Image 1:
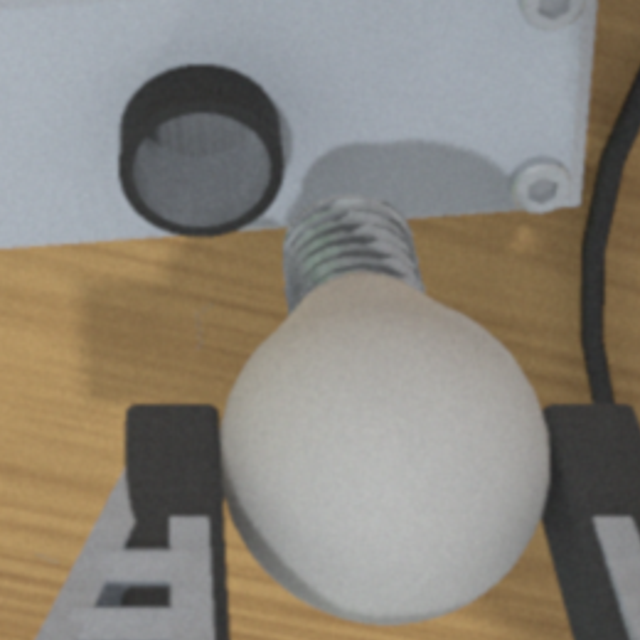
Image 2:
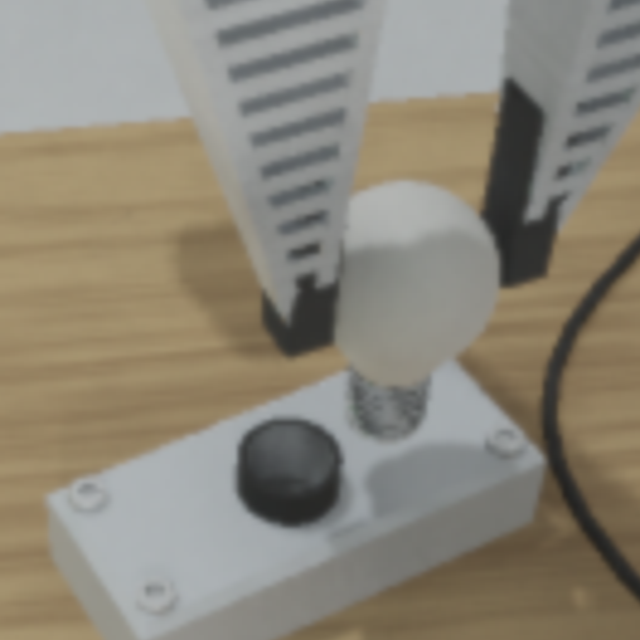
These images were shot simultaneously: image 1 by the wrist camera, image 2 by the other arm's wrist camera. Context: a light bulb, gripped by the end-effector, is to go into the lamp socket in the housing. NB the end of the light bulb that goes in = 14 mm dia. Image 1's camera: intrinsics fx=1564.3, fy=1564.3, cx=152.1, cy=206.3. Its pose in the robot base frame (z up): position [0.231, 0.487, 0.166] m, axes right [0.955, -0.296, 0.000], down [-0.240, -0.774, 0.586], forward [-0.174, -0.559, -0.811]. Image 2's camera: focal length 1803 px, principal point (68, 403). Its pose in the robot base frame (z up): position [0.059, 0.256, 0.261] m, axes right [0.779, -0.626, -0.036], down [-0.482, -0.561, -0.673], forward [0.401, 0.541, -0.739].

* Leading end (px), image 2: (384, 413)
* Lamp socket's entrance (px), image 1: (201, 171)
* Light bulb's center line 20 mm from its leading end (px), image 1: (367, 371)
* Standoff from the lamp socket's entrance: 8.1 mm
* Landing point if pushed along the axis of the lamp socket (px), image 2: (379, 445)
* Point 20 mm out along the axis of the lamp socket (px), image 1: (206, 287)
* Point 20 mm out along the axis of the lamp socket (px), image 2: (296, 376)
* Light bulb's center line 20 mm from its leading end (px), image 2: (395, 328)
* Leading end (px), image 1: (346, 244)
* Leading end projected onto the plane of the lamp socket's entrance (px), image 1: (338, 199)
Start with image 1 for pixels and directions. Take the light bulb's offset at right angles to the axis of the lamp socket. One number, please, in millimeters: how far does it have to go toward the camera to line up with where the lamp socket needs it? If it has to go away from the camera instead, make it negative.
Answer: +5.7 mm
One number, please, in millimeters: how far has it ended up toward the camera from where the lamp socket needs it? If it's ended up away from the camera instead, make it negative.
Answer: -5.7 mm
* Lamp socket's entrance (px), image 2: (289, 456)
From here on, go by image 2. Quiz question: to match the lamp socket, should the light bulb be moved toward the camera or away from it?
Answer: Toward it
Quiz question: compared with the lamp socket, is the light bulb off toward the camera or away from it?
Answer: Away from it
